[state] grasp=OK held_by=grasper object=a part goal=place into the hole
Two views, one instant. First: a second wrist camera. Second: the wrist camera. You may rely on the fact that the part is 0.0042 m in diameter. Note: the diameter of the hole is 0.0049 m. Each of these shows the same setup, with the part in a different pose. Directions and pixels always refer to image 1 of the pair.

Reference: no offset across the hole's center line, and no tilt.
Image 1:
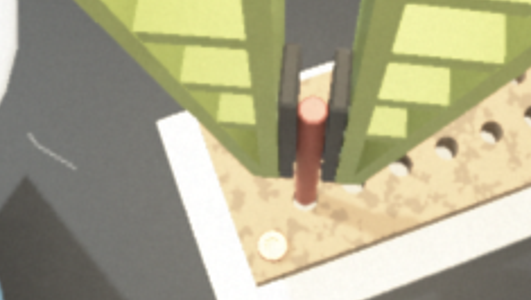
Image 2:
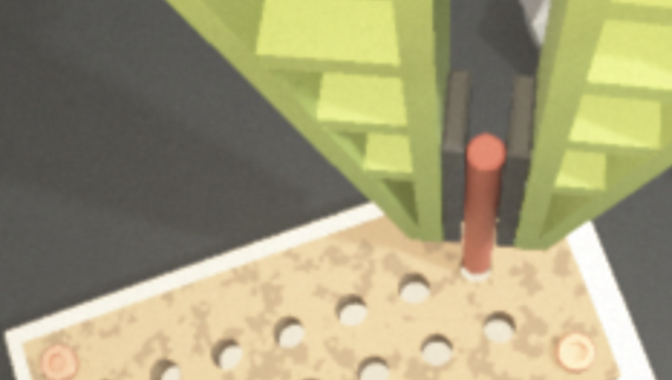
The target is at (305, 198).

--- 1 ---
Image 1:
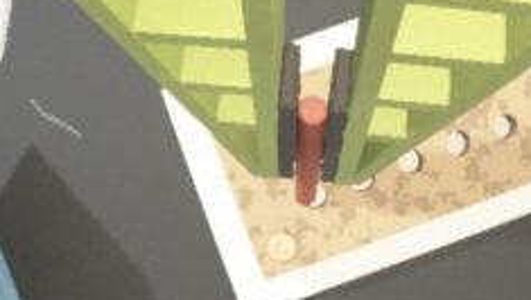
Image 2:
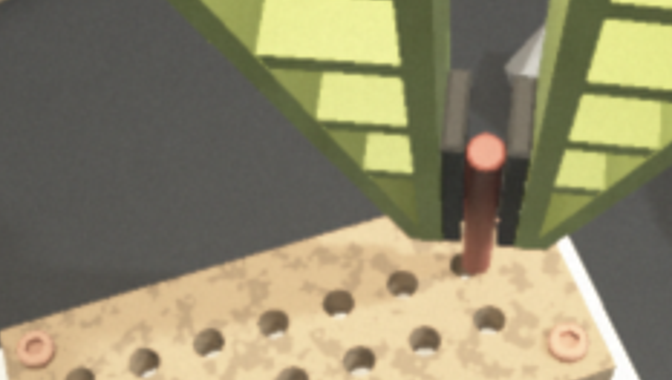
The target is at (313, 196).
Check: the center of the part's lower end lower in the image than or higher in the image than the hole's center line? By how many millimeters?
Higher, 0.2 mm
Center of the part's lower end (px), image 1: (305, 195)
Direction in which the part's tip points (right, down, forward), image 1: [-0.03, 0.27, 0.96]

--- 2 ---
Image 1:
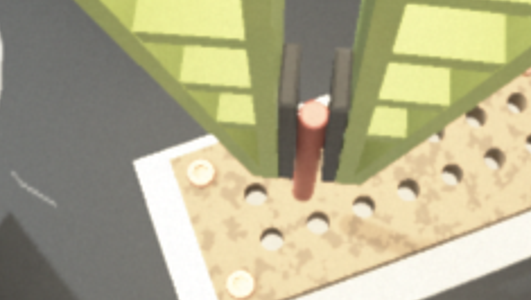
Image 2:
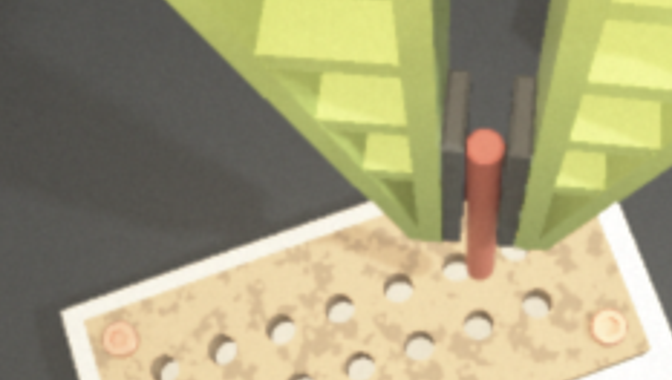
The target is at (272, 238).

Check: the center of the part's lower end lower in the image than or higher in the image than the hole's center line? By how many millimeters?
Higher, 6.6 mm
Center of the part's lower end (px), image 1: (302, 191)
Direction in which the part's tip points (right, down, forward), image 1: [-0.04, 0.24, 0.97]
